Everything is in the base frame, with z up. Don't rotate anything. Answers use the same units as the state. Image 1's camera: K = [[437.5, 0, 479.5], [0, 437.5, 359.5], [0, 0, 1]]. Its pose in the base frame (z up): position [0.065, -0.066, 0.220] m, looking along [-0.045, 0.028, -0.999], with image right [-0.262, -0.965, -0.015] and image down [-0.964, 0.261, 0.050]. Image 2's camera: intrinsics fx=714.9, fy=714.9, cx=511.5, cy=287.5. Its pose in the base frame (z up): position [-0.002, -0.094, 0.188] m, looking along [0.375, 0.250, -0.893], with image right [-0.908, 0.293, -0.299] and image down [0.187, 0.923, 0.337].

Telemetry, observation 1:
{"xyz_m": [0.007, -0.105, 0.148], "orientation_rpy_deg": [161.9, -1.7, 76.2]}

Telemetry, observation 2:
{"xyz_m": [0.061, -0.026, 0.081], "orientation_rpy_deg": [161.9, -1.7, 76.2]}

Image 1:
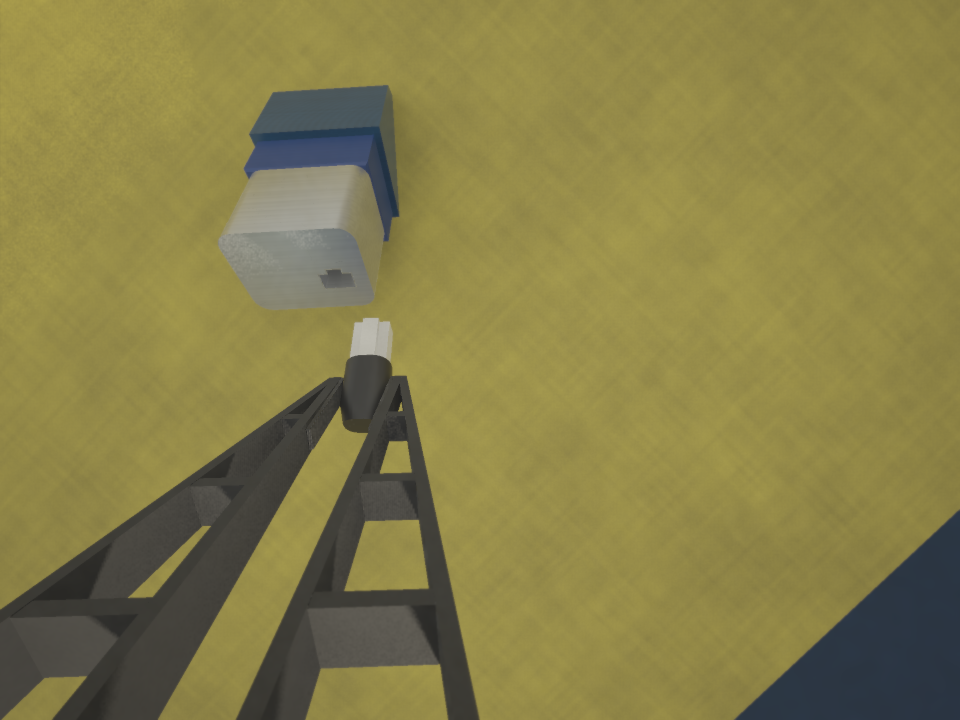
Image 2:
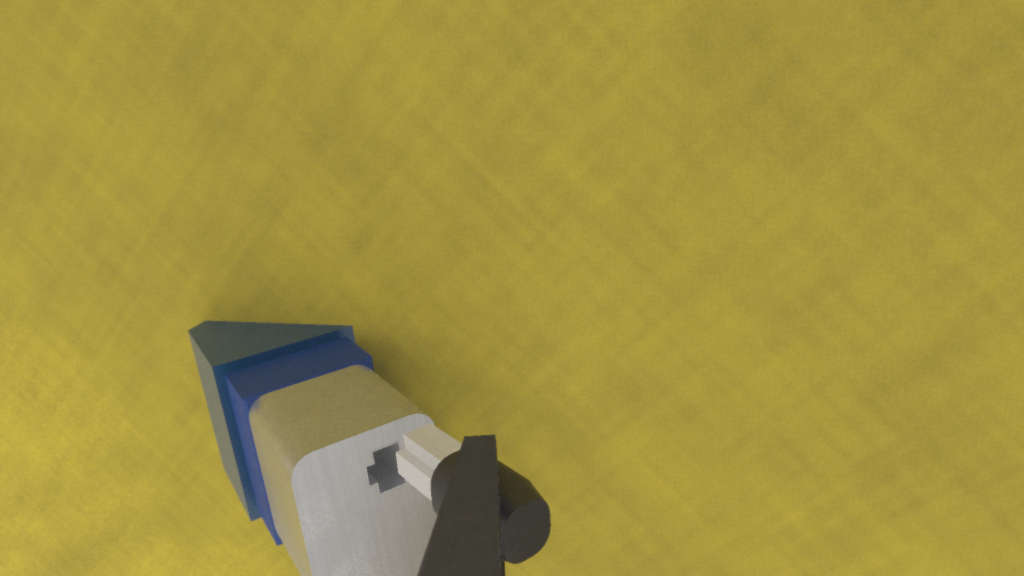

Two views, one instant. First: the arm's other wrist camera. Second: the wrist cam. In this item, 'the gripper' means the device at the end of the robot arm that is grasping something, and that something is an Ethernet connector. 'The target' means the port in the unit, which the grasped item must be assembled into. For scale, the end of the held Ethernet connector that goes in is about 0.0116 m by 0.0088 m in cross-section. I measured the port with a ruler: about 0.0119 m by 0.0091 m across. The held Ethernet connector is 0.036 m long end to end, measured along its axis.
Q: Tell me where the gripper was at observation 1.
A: [0.007, -0.105, 0.148]
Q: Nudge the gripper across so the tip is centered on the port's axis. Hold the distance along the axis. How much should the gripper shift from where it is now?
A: [0.003, 0.017, -0.001]
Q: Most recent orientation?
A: [161.9, -1.7, 76.2]
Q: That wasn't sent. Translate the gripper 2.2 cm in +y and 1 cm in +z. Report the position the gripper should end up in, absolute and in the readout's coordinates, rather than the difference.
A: [0.061, -0.004, 0.091]
